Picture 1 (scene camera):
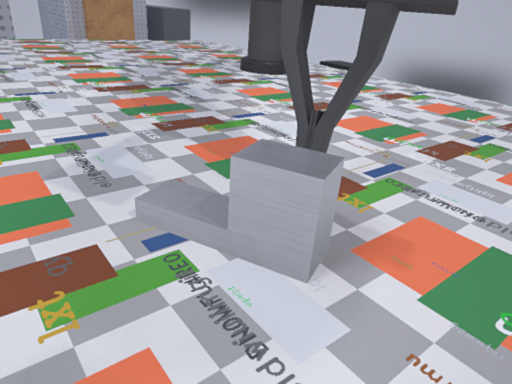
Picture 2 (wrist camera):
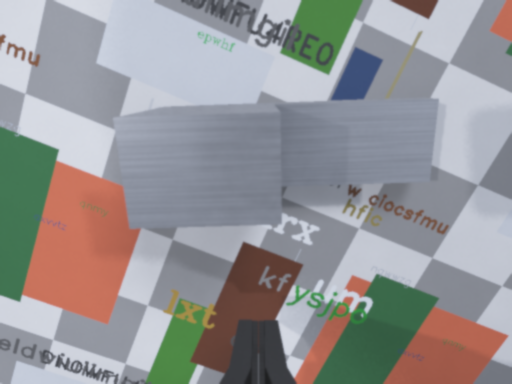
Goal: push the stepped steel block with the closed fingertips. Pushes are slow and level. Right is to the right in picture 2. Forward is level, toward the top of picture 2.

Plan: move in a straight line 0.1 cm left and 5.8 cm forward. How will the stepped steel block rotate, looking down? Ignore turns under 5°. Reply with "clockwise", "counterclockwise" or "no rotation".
no rotation
